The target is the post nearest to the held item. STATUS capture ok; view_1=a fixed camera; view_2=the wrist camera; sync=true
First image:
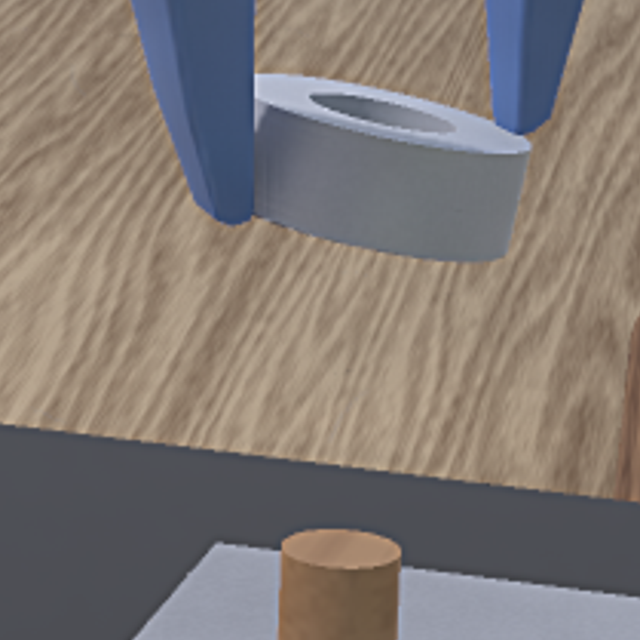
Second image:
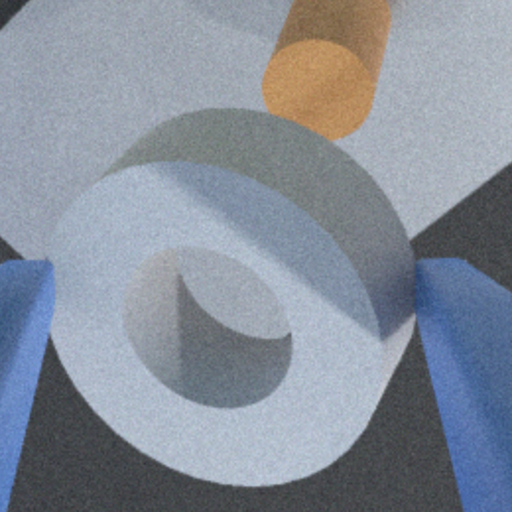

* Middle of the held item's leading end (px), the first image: (359, 220)
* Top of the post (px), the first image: (341, 548)
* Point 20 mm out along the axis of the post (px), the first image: (348, 371)
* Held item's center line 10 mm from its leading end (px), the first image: (379, 130)
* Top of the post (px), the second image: (317, 91)
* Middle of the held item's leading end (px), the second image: (253, 263)
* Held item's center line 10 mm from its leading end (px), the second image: (214, 317)
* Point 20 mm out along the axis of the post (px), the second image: (291, 173)
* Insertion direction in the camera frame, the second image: [0.18, -0.36, 0.92]
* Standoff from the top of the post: 36 mm
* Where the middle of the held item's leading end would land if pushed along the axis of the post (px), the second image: (307, 98)
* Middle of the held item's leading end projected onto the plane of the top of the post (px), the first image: (345, 544)
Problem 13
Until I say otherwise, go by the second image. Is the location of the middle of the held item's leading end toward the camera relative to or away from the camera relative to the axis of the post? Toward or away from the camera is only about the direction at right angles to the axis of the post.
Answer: Away
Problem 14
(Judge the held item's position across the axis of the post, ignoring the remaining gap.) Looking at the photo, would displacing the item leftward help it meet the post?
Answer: No
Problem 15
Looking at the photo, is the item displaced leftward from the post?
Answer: Yes
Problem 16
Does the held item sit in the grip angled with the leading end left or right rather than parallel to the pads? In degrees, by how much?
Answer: Right, 21°
